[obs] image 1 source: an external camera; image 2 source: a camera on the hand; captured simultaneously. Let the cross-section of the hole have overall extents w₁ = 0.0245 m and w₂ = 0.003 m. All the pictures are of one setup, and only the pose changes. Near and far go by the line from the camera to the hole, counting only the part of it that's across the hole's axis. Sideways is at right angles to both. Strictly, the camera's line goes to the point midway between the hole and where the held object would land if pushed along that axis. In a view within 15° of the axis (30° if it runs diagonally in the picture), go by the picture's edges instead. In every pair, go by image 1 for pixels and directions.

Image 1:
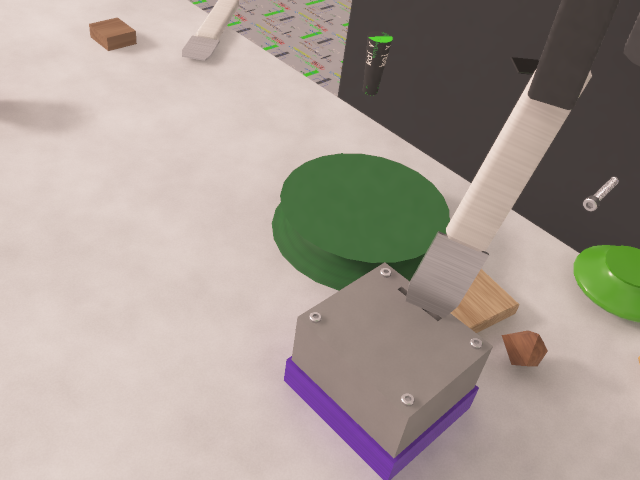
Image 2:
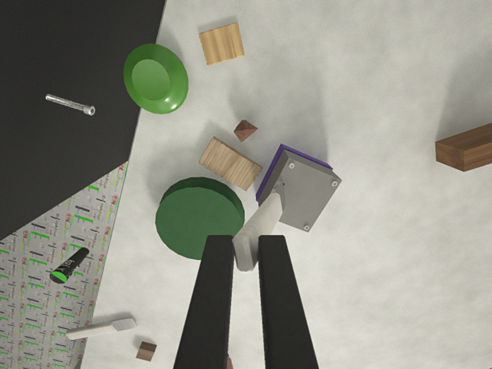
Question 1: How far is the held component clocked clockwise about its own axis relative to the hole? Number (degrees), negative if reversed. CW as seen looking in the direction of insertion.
-36

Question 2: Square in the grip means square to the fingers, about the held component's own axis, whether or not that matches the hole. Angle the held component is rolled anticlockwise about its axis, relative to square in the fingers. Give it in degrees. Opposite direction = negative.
+11

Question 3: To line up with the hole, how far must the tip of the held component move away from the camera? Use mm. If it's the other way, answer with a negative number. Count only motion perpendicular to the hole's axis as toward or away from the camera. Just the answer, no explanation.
+5.3

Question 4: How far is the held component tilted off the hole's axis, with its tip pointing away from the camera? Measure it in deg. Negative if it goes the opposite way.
-18

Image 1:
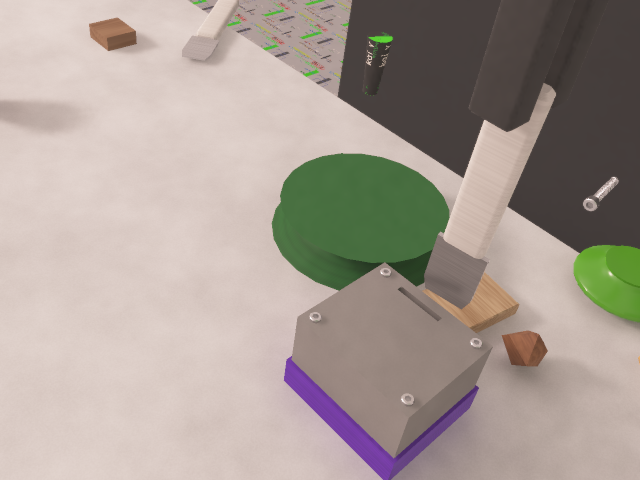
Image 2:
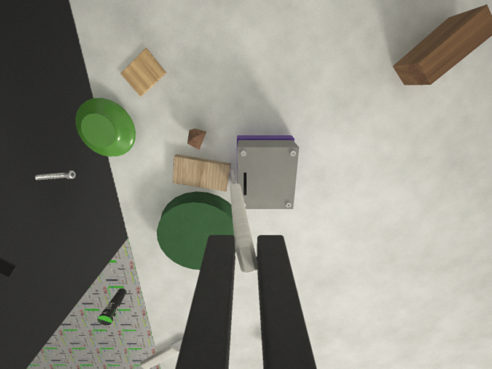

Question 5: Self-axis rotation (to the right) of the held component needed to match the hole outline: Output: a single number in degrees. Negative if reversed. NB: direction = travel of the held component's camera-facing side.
-11

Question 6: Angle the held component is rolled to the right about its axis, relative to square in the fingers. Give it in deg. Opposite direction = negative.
+12

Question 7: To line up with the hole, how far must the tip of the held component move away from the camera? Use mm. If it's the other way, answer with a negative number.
-6.4

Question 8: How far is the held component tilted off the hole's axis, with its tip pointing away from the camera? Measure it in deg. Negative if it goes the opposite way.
+7

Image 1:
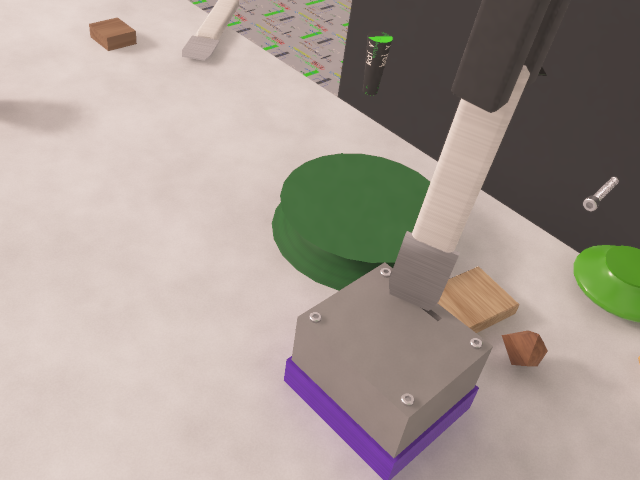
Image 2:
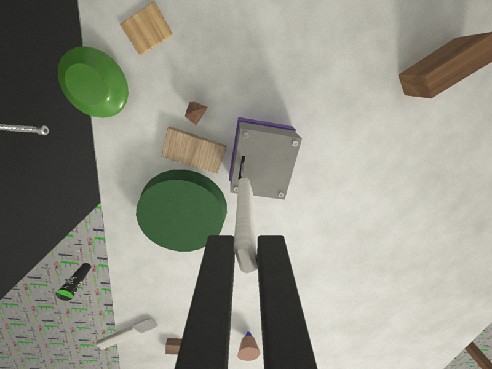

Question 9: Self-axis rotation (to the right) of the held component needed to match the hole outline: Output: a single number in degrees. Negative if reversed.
-24

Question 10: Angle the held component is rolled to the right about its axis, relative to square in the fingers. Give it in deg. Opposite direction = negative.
+14

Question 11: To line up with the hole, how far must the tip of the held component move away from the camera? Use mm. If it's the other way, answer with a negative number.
+2.7

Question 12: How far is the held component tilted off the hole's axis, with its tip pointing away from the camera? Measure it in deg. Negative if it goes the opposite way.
-2

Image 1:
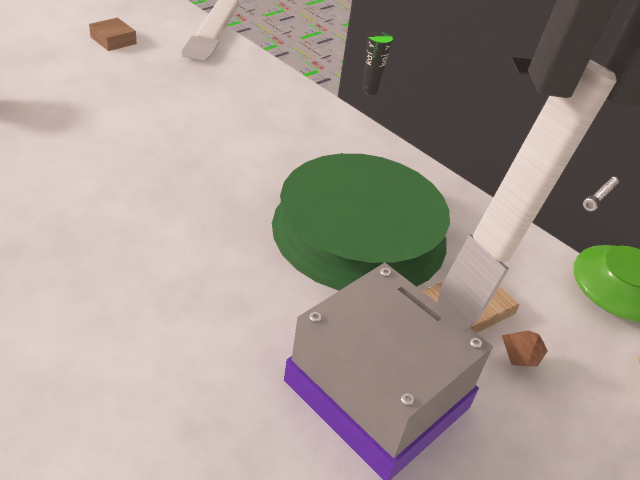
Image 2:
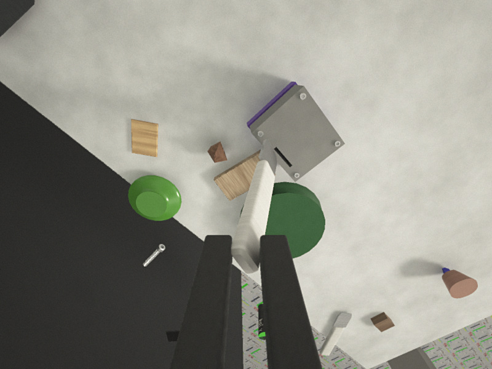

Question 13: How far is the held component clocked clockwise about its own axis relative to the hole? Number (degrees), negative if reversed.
+16

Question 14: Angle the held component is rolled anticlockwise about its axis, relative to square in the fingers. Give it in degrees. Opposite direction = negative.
+27

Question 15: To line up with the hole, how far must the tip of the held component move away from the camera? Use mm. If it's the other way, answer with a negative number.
+5.4

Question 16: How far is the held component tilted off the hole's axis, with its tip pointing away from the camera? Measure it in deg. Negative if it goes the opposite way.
-16

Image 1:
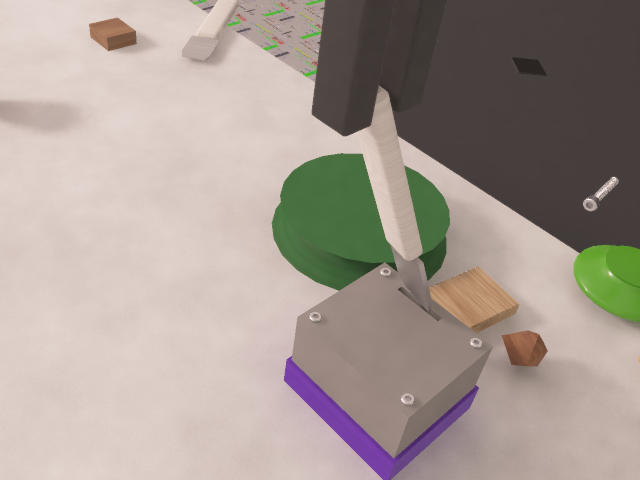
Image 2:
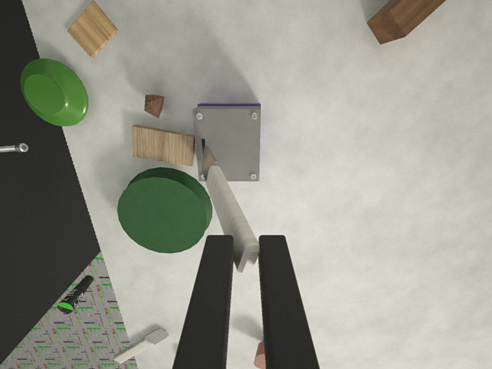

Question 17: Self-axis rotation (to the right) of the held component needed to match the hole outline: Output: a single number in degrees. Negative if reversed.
+14

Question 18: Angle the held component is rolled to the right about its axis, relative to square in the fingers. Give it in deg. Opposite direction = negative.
-16

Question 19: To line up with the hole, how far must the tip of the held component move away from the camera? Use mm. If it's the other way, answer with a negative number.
-1.0

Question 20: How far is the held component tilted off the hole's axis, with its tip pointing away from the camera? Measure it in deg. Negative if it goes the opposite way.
+13
